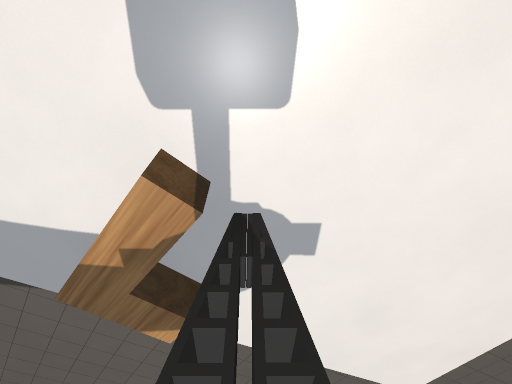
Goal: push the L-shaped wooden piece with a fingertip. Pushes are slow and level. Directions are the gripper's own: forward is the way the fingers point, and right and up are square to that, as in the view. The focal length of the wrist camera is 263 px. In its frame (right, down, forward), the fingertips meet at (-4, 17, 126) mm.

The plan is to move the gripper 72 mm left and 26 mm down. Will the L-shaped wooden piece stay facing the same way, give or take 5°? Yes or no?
No
